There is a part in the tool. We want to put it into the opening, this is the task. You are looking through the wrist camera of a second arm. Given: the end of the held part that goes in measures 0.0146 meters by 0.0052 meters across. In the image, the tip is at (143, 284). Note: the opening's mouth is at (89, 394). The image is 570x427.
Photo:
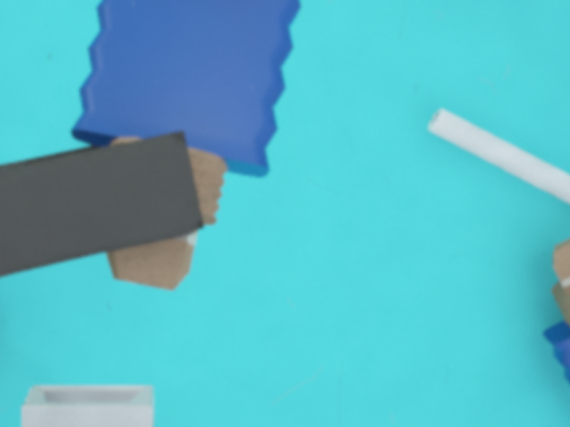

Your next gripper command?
Tilt the part's tail end 12° left and 14° toward the camera, pivoting on its tip. Shift the part 9 mm left and 3 mm toward the camera. Then push it straight in.
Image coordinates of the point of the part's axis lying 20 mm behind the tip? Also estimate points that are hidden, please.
(166, 169)
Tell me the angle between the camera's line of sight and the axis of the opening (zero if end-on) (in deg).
71°
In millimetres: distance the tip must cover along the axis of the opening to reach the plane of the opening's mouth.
18 mm
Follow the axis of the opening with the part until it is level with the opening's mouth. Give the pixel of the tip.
(143, 388)
